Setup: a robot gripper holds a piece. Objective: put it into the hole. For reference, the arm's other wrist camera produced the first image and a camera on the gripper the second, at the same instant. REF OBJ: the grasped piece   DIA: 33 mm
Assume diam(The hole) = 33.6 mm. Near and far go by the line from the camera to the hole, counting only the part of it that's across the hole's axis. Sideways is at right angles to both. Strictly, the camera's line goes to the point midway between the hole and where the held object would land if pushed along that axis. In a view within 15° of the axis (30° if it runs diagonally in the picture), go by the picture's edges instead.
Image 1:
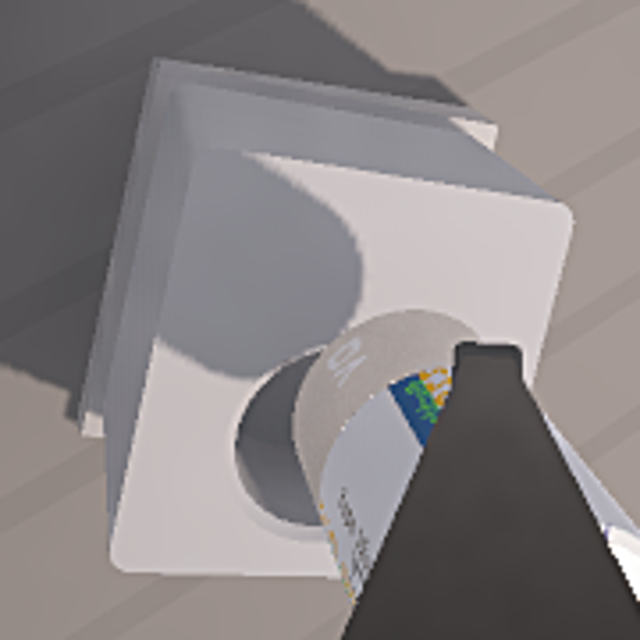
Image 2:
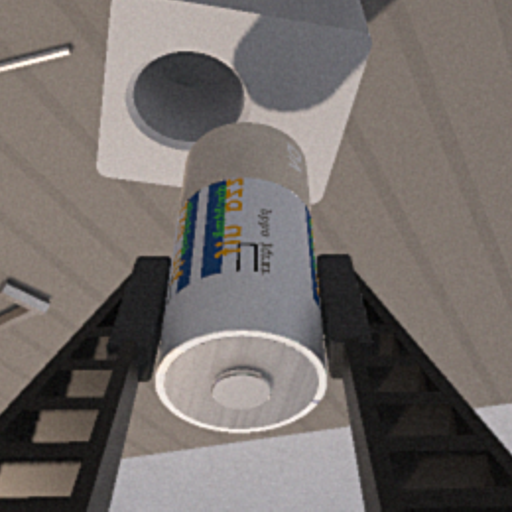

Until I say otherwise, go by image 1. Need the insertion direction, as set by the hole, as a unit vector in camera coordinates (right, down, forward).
[-0.35, -0.21, 0.91]

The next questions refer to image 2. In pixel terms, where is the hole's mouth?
(188,102)

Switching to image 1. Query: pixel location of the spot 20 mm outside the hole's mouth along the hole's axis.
(360,502)

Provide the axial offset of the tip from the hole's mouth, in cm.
2.47 cm

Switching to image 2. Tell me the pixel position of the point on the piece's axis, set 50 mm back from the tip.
(242,334)

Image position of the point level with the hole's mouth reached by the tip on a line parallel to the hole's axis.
(247,114)

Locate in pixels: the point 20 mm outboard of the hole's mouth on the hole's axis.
(182,145)

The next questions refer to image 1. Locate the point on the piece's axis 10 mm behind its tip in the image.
(418,441)

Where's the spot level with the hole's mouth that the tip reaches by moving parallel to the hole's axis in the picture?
(364,347)

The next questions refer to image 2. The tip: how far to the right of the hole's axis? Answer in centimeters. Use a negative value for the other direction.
1.79

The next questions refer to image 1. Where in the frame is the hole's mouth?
(334,443)

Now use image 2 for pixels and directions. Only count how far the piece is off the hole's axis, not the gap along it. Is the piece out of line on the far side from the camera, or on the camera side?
On the far side from the camera, 2.9 mm.

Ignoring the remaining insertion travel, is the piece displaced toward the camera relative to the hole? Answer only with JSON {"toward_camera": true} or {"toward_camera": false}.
{"toward_camera": false}

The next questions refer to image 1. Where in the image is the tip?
(400,410)

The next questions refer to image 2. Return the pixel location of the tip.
(246,169)
